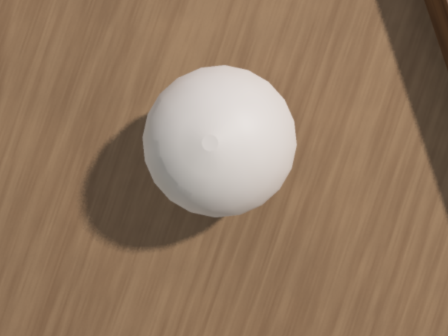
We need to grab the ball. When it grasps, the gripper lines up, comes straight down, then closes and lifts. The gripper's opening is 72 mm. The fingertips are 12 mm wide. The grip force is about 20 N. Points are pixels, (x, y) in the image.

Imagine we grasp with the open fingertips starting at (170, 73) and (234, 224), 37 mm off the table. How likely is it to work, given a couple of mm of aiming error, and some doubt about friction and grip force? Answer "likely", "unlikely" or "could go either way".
likely
